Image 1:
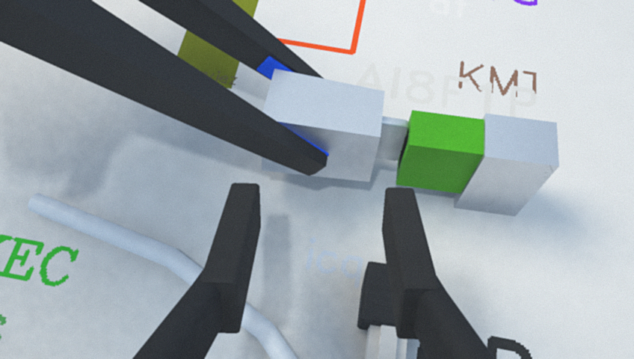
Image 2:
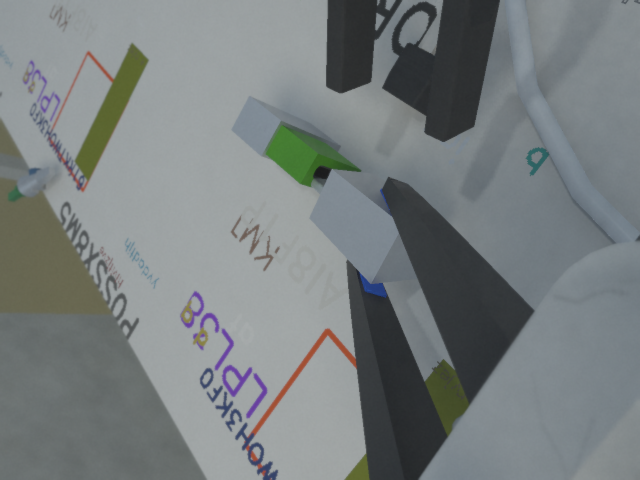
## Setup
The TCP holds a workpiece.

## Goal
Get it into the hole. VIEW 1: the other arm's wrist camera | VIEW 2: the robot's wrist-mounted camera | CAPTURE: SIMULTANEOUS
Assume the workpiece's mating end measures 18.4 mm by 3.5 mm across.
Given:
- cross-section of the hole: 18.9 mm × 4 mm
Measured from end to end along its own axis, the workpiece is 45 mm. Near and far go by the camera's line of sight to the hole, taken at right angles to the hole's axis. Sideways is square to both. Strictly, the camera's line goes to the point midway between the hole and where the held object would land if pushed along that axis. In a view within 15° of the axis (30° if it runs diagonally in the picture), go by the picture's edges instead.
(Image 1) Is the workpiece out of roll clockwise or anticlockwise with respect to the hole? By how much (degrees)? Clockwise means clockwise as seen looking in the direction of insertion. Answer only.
10° anticlockwise
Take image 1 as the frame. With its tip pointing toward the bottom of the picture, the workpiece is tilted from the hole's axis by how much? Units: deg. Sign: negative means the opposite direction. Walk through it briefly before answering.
Tip at (402, 141)
30 mm back along its center line: (313, 127)
If it were straight, that would be at (312, 129)
The difference has a component of 1.7 px toward the top of the picture
At about 3.03 px/mm, that's 1.7 / 3.03 = 0.6 mm
Its back end leans asin(0.6 / 30) = 1° that way, so its tip points toward the bottom of the picture
=> 1
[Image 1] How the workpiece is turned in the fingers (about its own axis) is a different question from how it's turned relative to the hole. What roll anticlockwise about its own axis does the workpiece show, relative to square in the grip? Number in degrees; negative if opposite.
0
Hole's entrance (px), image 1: (403, 149)
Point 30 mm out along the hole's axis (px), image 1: (313, 137)
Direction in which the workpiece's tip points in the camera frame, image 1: [0.99, 0.15, -0.03]
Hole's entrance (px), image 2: (332, 176)
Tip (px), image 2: (328, 183)
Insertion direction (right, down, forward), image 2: [-0.61, -0.56, 0.56]
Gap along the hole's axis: 0.5 mm
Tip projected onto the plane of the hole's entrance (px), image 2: (327, 182)
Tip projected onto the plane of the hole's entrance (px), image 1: (404, 141)
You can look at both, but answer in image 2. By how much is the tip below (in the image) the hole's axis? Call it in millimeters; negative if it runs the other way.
2.7
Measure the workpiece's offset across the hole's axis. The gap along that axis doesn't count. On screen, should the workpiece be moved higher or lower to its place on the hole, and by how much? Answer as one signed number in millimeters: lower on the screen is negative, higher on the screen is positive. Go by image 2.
+2.7 mm
